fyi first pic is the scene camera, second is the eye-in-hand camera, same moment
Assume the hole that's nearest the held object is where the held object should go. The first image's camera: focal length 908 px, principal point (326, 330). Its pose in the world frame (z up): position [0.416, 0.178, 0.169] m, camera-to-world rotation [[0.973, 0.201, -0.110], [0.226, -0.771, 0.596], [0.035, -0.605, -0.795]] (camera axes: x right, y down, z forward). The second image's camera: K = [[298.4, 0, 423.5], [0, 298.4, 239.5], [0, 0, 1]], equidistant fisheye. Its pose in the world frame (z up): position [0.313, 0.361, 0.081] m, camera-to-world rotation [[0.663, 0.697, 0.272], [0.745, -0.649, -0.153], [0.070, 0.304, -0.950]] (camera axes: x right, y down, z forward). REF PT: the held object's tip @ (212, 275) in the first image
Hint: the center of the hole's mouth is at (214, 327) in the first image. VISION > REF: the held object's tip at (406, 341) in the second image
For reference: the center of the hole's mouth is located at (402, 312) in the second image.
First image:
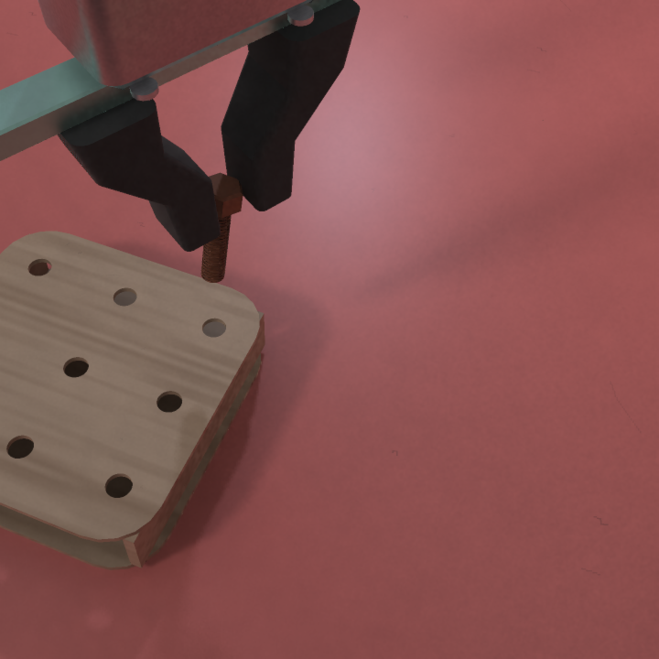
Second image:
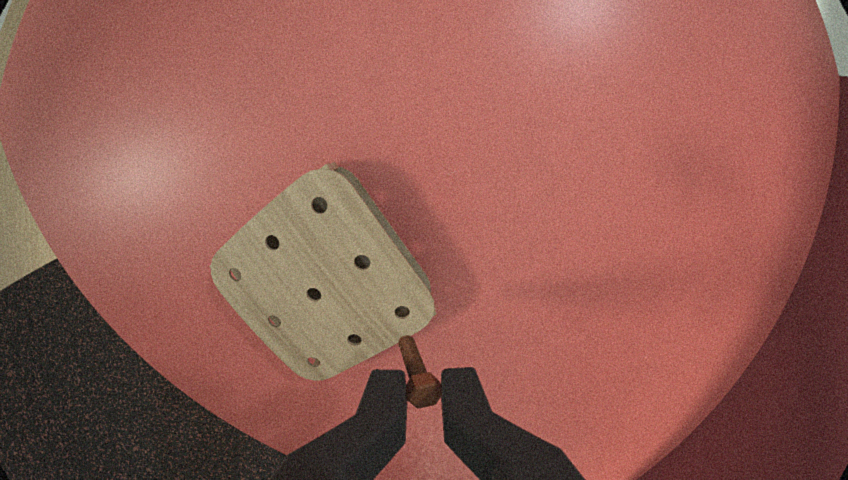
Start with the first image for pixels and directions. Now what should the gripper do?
Tilt the held object's tail end 8° left and 6° closer to the camera, pivoting on its leading end. Shift the held object 1 mm left and 1 mm closer to the camera. Then guide it straight in.
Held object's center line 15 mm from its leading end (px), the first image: (217, 229)
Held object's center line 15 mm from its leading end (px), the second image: (415, 368)
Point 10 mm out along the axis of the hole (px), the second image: (402, 326)
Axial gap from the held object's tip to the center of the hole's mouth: 20 mm
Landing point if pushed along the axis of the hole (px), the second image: (405, 311)
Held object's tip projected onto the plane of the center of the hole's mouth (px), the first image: (217, 324)
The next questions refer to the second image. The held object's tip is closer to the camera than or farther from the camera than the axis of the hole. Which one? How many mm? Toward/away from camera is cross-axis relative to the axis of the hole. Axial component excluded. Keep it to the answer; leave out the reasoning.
0 mm
